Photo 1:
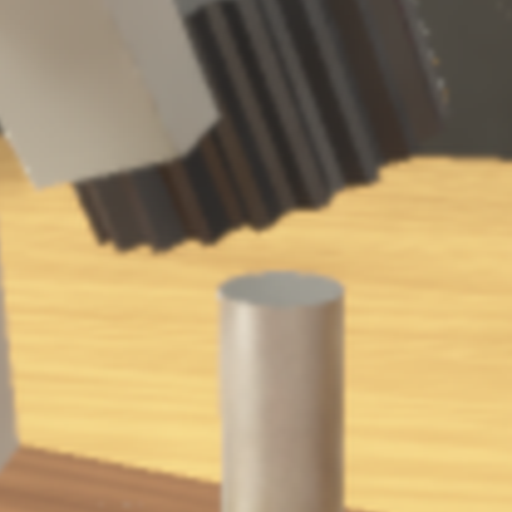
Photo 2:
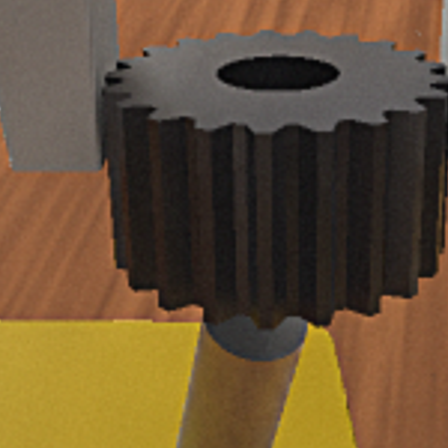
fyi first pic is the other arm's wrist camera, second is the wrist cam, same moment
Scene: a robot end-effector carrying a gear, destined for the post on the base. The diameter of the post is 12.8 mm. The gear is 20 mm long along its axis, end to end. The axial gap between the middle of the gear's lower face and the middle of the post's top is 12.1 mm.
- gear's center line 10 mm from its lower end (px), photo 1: x=234, y=72
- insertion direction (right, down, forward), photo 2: [-0.19, 0.79, 0.59]
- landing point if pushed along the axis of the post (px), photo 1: x=272, y=285
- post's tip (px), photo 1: x=281, y=288

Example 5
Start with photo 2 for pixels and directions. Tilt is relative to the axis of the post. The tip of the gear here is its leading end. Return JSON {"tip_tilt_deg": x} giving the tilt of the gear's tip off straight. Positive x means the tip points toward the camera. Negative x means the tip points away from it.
{"tip_tilt_deg": 15.6}

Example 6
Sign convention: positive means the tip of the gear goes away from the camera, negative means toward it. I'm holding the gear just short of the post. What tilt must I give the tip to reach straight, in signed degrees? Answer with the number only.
15.6
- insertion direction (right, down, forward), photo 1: [-0.04, 0.93, 0.35]
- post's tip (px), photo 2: x=255, y=318
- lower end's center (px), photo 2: x=279, y=241

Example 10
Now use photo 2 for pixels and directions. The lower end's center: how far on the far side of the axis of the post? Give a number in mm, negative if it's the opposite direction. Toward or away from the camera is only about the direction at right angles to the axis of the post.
1.3
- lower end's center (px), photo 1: x=271, y=167
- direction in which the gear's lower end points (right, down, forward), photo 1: [0.29, 0.85, 0.45]
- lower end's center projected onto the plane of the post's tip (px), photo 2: x=261, y=311
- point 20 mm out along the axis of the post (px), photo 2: x=286, y=196

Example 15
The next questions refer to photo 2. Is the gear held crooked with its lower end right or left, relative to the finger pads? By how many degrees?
0.0°
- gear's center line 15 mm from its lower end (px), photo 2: x=278, y=117
